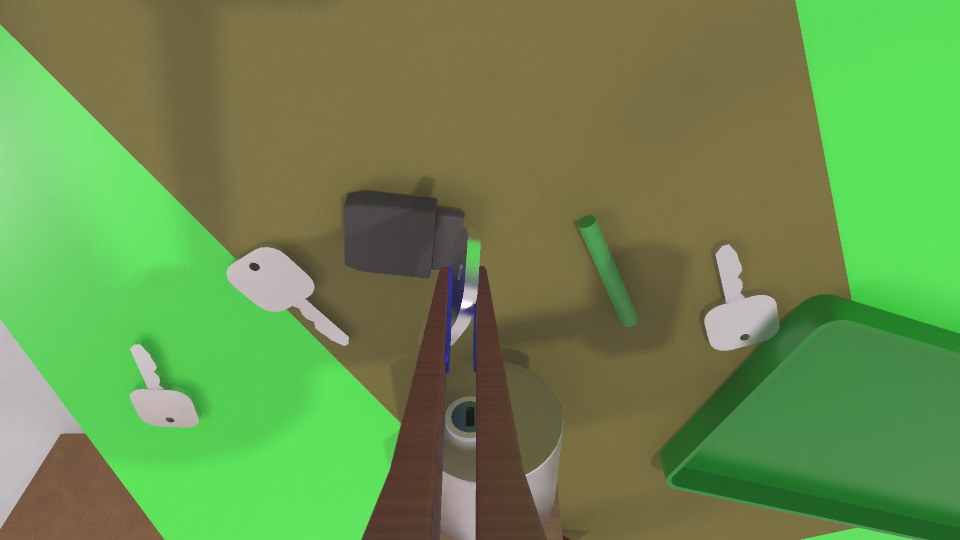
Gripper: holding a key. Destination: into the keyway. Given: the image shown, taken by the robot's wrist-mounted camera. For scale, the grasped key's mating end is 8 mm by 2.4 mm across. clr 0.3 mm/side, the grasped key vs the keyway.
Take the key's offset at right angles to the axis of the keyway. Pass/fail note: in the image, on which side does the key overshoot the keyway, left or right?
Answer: Left

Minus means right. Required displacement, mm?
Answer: -14.6 mm

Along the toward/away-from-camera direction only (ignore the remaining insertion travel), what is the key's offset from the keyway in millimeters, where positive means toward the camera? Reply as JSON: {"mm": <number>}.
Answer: {"mm": -2.3}

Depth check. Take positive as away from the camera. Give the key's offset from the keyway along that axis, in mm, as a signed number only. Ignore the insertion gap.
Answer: +2.3

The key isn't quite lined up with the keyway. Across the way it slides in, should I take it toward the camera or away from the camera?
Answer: toward

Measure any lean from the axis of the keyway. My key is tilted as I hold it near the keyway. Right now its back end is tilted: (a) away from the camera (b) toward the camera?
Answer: b

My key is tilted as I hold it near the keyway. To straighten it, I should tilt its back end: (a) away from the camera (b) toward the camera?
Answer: a

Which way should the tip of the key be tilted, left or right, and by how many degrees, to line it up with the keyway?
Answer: Right, 16 degrees

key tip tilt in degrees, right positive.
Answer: -16

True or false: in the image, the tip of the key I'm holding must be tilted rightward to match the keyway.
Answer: True
